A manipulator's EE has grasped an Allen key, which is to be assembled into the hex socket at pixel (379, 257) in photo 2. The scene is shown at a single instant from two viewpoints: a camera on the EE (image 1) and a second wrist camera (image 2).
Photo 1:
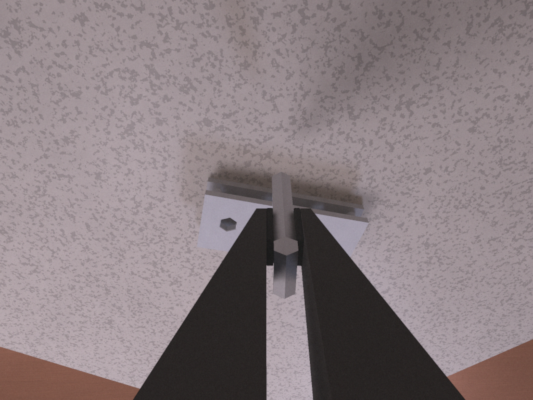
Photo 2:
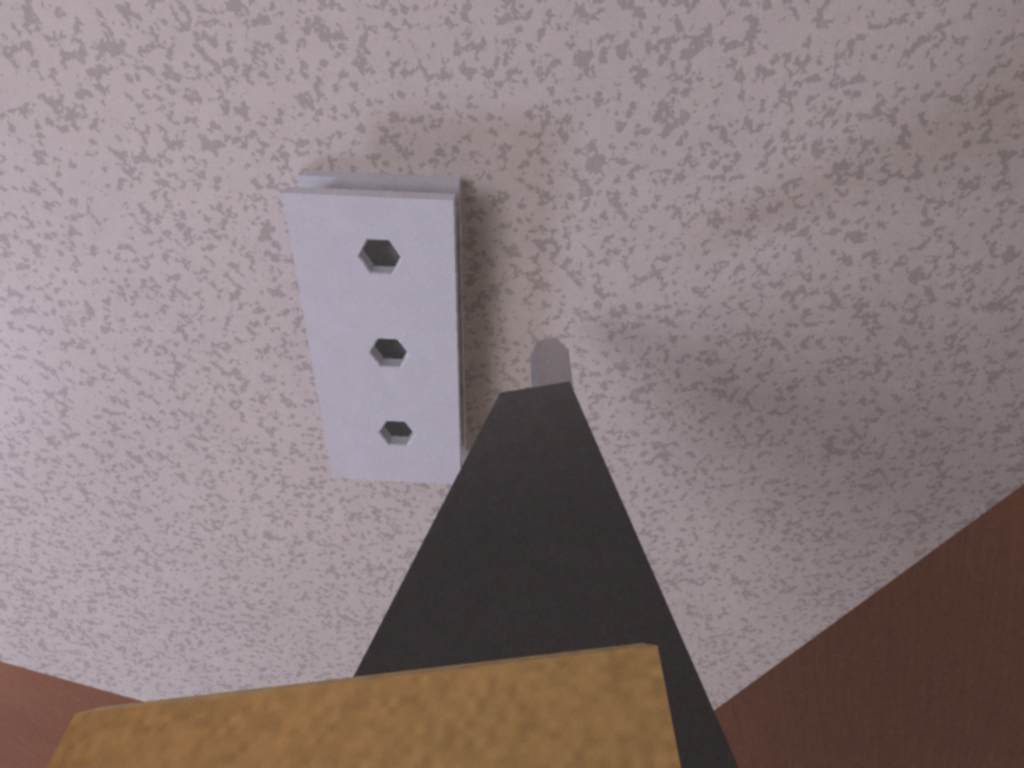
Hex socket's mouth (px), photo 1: (228,224)
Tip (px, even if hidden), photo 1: (280,179)
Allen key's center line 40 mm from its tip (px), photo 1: (284,245)
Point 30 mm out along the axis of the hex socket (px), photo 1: (222,272)
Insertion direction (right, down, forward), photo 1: [-0.01, -0.62, 0.78]
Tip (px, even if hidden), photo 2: (549,352)
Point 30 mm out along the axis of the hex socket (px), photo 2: (346,331)
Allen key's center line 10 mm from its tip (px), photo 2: (551,378)
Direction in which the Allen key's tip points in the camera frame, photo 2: [0.00, -0.58, 0.81]
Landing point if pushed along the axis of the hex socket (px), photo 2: (549,331)
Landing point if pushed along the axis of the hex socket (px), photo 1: (280,168)

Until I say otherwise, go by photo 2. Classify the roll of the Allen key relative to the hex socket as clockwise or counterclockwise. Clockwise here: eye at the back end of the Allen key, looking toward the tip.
Counterclockwise

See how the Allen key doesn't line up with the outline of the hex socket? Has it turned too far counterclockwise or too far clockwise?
counterclockwise

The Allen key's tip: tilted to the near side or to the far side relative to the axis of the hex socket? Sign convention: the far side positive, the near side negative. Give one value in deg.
2

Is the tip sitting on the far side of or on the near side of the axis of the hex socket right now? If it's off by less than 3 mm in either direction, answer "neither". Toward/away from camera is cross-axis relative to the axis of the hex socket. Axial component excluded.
Far side

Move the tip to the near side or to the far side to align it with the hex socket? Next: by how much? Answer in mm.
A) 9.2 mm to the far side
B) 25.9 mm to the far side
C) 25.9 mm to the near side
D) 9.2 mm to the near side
D

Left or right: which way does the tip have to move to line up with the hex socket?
Left

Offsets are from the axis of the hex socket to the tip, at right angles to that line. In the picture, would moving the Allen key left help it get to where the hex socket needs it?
Yes
